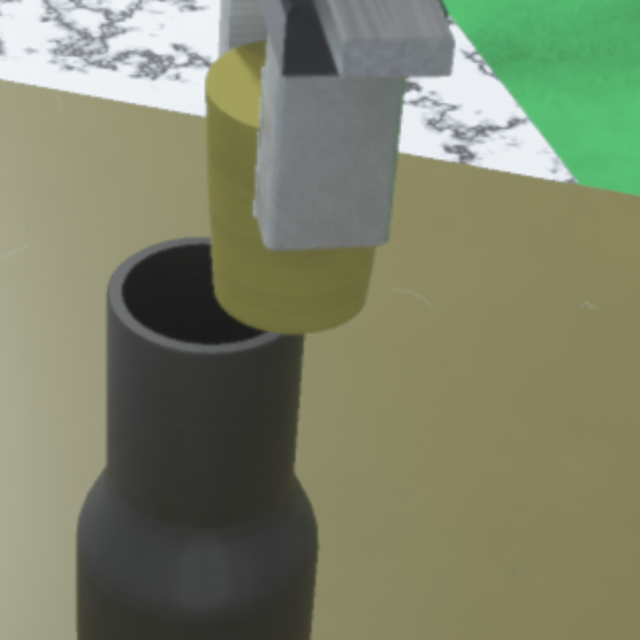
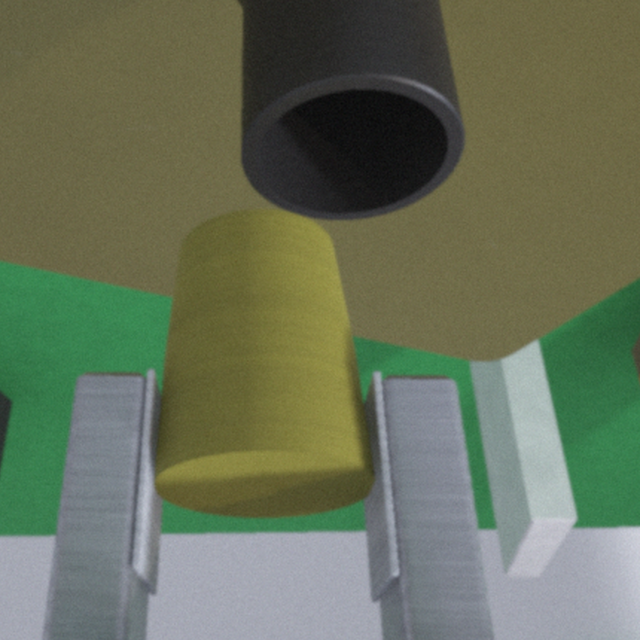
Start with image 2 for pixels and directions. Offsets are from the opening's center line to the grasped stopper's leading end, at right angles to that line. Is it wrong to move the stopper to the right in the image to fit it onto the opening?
No

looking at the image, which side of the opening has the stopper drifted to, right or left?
left

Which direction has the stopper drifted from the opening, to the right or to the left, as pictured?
It has drifted to the left.

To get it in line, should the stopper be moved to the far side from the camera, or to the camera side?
To the camera side, 10.5 mm.

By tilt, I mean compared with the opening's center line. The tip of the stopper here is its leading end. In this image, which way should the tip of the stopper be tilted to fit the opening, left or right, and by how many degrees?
Right, 1.6 degrees

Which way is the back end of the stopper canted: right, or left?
It's canted right.
